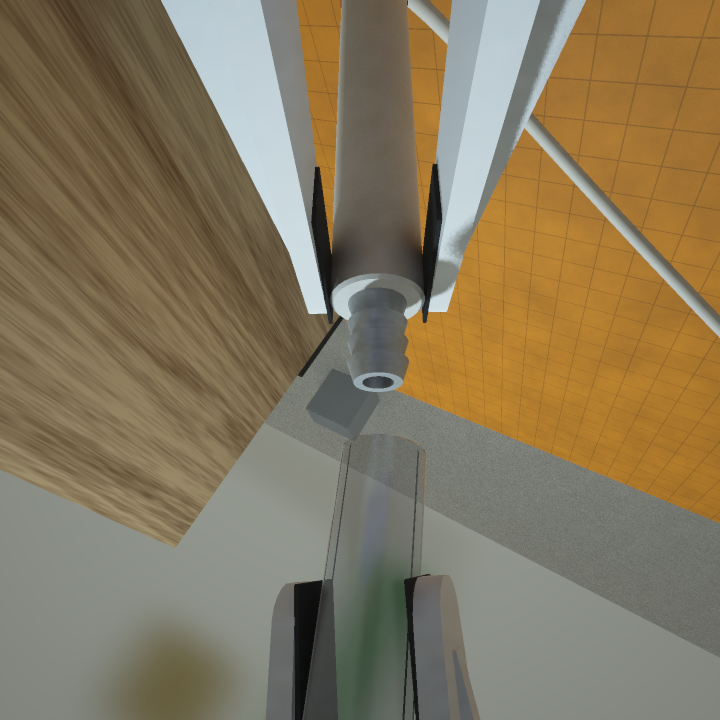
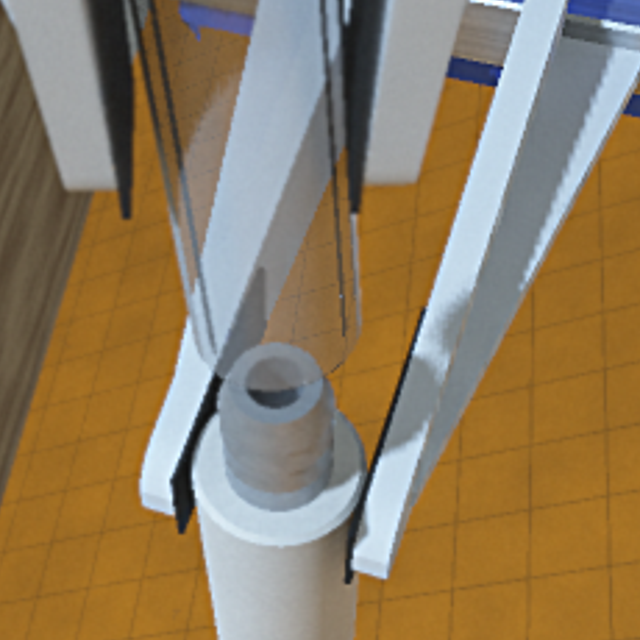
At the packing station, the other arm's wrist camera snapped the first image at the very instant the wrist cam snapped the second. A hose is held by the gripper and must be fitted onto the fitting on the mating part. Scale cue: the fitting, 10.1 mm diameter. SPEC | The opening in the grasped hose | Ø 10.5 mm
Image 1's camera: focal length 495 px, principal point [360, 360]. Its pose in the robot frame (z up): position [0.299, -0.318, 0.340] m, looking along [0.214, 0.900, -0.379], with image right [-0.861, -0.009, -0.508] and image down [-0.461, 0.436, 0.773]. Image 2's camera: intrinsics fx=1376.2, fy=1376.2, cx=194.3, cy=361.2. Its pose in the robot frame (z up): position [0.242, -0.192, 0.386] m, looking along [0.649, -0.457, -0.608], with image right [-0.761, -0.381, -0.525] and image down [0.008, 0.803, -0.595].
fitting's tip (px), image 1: [378, 382]
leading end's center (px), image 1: [384, 451]
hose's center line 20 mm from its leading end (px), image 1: [370, 594]
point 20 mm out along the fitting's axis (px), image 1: [379, 512]
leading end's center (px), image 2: [277, 327]
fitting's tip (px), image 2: [275, 382]
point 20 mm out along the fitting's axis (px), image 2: [269, 240]
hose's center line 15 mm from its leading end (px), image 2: [259, 182]
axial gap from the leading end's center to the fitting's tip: 10.7 mm
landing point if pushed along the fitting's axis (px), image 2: [279, 397]
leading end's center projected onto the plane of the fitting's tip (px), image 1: [383, 385]

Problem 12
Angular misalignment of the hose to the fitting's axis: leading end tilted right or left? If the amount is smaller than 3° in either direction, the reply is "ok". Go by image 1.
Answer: right

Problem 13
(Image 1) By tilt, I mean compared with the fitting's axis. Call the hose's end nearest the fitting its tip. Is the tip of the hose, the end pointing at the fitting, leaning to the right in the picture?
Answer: Yes

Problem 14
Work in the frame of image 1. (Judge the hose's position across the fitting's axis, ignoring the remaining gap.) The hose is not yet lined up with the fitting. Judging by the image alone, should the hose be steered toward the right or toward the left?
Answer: Toward the left

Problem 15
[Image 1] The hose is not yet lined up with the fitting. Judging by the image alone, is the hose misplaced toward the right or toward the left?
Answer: Toward the right

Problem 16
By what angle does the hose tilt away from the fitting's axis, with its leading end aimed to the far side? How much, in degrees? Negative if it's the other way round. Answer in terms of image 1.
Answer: 7

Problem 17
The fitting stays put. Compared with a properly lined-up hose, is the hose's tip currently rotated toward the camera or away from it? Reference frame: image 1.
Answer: The tip is rotated 7° away from the camera.

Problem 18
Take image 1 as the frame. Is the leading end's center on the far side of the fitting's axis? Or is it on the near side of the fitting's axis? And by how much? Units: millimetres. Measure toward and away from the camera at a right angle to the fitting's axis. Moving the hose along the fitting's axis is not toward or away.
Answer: far side, 1.3 mm

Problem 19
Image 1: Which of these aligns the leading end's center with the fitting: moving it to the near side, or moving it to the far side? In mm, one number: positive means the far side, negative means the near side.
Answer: -1.3

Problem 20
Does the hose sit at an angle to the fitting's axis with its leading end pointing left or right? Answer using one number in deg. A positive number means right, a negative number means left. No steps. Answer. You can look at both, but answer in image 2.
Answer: 3
